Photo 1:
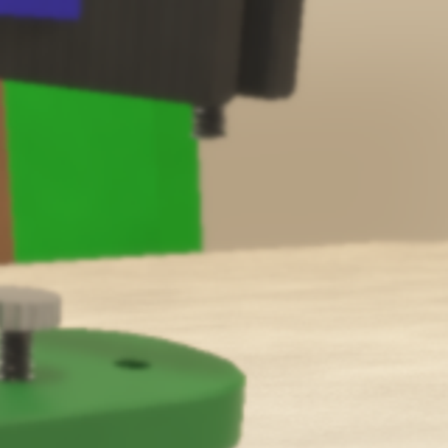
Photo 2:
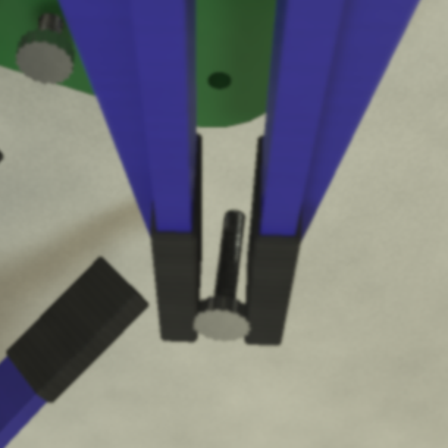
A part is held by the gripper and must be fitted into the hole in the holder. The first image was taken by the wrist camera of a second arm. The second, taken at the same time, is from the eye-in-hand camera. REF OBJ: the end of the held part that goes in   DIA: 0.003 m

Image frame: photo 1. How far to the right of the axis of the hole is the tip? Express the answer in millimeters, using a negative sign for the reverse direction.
5
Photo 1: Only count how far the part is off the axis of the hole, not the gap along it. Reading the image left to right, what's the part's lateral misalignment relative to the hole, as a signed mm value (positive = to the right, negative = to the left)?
+5 mm
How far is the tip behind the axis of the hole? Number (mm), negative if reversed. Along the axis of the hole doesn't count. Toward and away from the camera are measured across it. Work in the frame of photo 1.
0
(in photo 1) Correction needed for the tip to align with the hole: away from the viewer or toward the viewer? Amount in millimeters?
0 mm
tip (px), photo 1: [209, 137]
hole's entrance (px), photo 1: [132, 364]
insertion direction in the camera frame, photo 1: [-0.06, 0.94, 0.34]
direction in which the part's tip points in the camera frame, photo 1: [0.04, 0.93, 0.36]
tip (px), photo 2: [235, 215]
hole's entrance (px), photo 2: [219, 80]
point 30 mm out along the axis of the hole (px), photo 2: [209, 270]
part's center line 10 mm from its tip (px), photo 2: [227, 277]
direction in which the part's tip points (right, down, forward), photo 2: [0.13, -0.88, 0.46]
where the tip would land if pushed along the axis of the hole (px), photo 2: [239, 103]
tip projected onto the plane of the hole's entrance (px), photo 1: [193, 367]
